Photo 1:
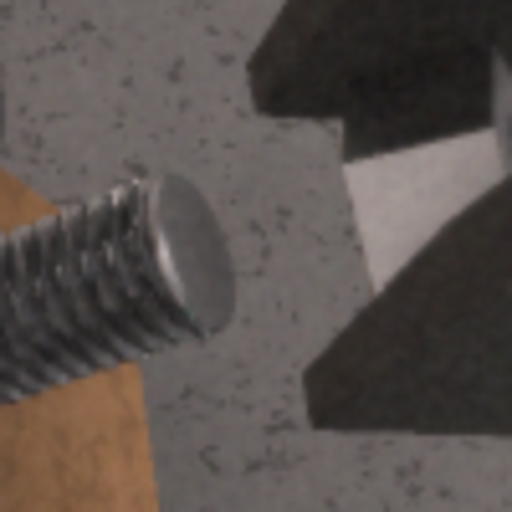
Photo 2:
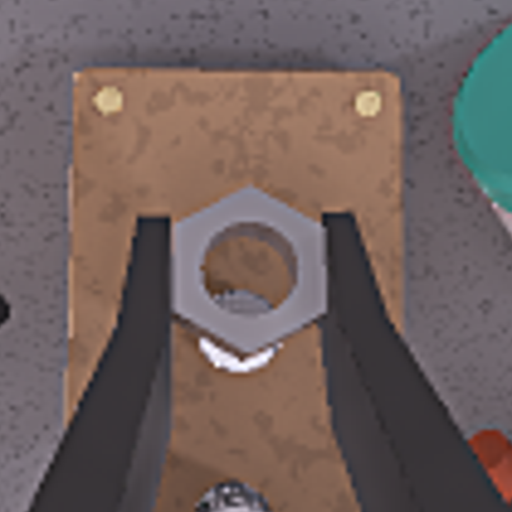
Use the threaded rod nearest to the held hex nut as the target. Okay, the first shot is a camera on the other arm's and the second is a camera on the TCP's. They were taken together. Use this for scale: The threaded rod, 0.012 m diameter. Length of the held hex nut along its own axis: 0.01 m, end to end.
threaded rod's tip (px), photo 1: (198, 248)
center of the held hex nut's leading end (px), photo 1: (384, 236)
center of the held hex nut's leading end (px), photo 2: (243, 282)
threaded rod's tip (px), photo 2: (240, 331)
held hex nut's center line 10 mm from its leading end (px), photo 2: (249, 268)
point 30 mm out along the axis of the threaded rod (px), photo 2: (248, 338)
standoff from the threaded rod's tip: 10.6 mm
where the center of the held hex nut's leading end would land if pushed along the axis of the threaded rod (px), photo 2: (241, 282)
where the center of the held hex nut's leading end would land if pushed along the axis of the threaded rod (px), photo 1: (245, 285)
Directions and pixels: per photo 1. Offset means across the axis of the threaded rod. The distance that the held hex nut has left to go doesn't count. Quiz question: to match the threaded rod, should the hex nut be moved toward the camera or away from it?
Toward it
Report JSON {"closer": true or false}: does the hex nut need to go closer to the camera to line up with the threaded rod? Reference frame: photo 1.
{"closer": true}
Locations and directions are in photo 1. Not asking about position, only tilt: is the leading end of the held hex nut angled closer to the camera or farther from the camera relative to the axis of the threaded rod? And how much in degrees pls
closer, 7°
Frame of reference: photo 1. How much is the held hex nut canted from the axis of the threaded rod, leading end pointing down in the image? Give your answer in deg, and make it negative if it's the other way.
-6
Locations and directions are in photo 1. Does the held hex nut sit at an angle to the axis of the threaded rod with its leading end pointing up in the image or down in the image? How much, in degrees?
up, 6°
